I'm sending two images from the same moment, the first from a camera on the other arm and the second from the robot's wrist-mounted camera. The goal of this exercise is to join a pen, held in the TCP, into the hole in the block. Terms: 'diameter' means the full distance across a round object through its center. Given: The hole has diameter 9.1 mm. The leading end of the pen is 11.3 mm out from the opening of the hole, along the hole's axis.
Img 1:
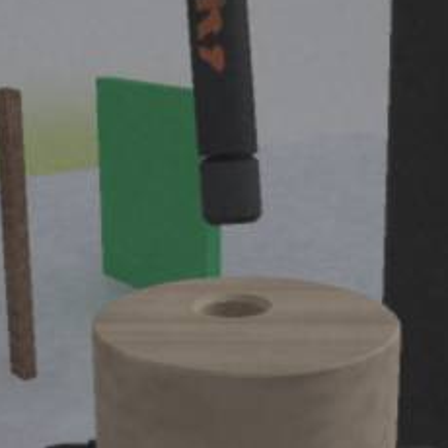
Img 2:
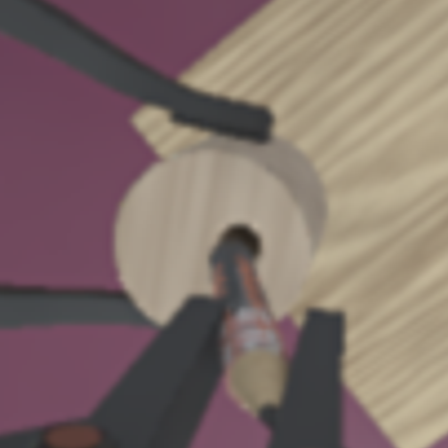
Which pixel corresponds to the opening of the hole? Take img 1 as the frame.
(231, 305)
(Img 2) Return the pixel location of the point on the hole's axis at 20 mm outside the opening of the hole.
(221, 268)
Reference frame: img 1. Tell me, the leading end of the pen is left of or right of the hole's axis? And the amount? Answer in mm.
Right, 0.2 mm
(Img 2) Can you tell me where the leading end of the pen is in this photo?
(229, 258)
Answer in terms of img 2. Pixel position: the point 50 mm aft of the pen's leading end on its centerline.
(246, 323)
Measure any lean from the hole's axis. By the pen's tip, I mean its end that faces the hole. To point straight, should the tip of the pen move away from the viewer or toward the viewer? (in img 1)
away
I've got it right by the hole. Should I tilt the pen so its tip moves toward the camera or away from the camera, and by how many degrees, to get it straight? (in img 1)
Tip away from the camera, 12°
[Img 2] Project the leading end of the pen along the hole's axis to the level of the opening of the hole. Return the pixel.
(239, 246)
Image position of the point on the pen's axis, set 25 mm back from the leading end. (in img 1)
(219, 35)
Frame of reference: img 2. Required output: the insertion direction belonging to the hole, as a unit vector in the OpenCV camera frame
[0.08, -0.25, 0.97]
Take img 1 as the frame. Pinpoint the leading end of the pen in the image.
(233, 224)
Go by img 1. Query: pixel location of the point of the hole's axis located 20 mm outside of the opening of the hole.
(231, 159)
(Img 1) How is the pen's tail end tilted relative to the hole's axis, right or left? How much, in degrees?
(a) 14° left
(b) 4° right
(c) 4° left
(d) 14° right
c
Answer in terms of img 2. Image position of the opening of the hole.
(239, 245)
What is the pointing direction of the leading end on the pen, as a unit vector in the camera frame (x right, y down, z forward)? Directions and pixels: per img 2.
[-0.14, -0.22, 0.97]
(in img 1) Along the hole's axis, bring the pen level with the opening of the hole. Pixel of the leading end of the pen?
(233, 304)
